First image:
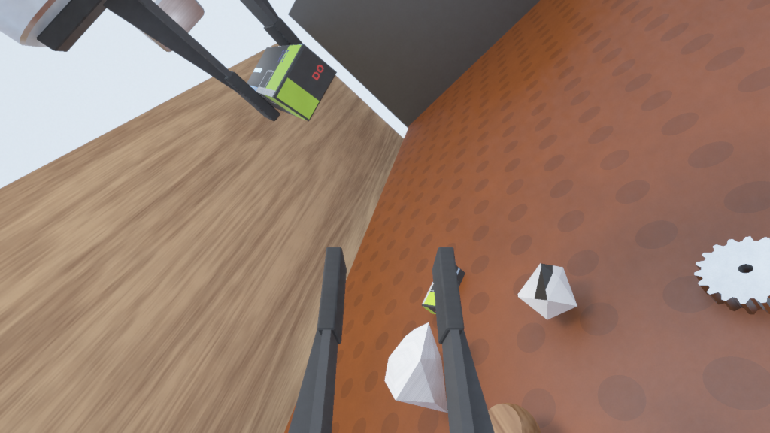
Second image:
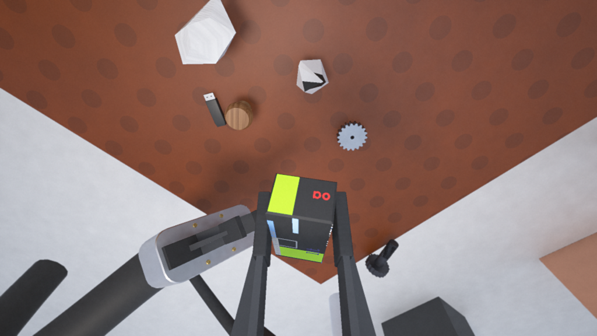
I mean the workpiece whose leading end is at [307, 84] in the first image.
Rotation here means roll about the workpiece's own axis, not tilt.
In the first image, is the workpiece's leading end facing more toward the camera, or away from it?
Toward
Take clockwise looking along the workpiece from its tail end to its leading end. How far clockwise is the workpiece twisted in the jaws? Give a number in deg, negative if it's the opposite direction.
+10
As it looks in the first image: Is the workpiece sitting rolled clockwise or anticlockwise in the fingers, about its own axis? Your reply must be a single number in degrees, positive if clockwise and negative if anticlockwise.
-10
